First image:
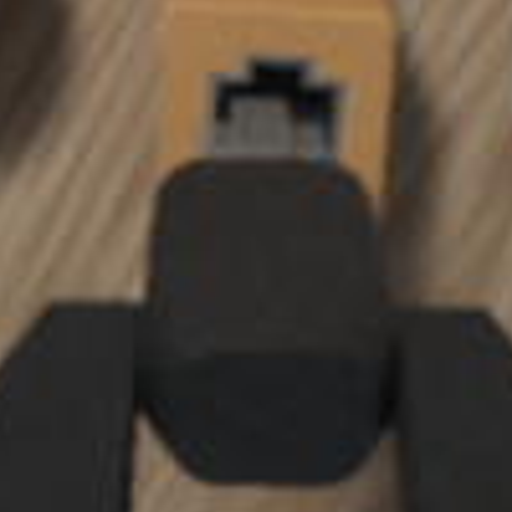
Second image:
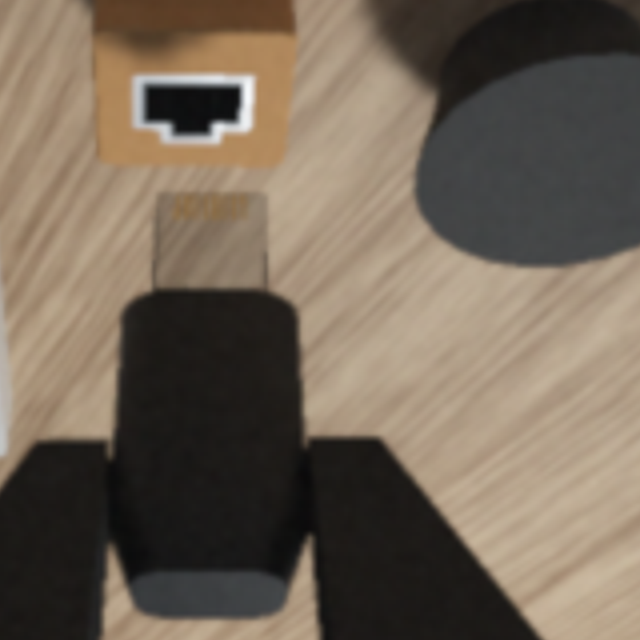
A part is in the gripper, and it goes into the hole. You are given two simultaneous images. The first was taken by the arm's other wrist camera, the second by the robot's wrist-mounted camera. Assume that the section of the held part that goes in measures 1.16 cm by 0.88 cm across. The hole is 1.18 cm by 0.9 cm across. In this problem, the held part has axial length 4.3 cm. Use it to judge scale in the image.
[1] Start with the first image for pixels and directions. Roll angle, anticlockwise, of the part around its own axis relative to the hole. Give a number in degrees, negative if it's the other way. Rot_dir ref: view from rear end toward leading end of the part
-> +2
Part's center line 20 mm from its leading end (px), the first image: (262, 257)
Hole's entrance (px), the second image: (192, 103)
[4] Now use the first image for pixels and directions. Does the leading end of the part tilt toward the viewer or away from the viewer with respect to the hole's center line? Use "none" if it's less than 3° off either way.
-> none
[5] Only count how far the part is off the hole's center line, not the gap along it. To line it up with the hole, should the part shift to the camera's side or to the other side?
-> the other side
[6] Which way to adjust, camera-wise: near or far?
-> Far.
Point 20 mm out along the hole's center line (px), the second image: (192, 236)
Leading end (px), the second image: (210, 211)
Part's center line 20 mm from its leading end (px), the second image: (209, 366)
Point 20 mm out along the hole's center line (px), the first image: (279, 199)
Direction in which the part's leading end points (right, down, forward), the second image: [0.01, -0.73, 0.68]
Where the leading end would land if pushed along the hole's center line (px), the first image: (255, 98)
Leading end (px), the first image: (256, 157)
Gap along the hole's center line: 14.9 mm
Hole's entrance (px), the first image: (274, 116)
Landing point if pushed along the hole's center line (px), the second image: (209, 114)
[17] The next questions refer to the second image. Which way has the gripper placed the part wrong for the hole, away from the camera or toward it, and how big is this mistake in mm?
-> Away from the camera, 1.8 mm.
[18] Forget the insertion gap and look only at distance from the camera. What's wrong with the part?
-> Too far from the camera.
